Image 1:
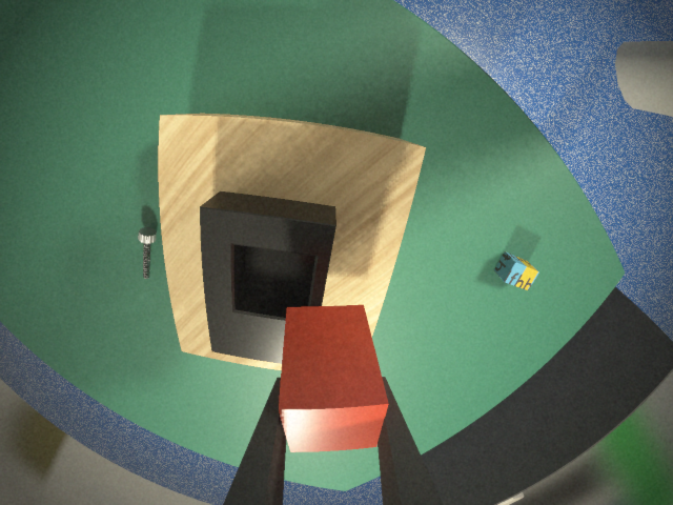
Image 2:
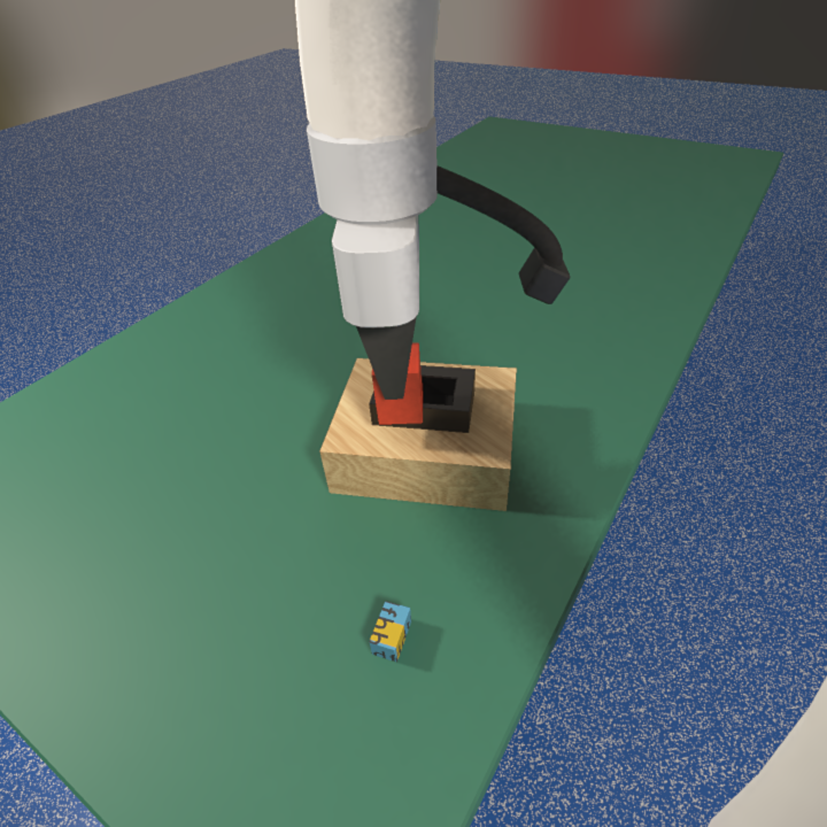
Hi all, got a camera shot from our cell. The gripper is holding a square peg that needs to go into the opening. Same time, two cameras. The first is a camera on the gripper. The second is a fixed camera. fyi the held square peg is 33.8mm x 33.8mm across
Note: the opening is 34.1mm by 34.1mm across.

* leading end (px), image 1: [325, 334]
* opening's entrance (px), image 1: [271, 286]
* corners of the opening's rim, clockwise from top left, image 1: [233, 245], [315, 257], [306, 321], [234, 311]
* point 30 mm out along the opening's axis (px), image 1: [256, 333]
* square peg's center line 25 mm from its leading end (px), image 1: [329, 375]
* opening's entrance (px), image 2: [433, 389]
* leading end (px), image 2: [401, 408]
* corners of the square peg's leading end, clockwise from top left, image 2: [381, 394], [422, 392], [422, 422], [379, 424]
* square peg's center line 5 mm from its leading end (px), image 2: [400, 403]
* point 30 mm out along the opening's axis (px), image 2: [432, 360]
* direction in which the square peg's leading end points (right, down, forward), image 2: [0.06, 0.69, 0.72]
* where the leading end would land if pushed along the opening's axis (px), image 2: [401, 409]
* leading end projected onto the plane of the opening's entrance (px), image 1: [325, 332]
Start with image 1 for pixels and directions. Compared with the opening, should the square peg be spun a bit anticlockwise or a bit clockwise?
clockwise
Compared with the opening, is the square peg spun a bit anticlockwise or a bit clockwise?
anticlockwise
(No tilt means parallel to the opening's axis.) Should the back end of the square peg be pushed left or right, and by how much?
Left, 4°
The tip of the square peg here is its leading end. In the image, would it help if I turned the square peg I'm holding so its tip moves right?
Yes
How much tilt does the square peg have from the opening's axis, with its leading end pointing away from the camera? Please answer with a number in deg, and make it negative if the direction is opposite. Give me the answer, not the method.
0
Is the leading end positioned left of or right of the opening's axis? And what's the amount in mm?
27.4 mm right
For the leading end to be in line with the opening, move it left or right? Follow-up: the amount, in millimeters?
27.4 mm left
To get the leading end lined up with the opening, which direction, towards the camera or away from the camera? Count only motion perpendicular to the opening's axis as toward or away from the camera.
towards
